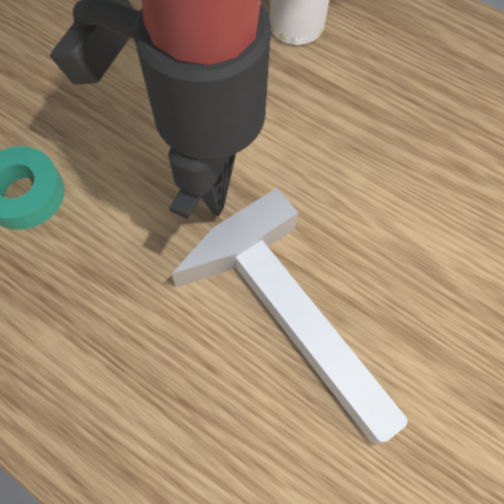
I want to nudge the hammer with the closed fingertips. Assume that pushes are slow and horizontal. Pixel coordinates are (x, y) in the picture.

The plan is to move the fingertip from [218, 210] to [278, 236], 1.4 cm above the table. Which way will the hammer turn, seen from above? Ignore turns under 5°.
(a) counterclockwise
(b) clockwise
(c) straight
b
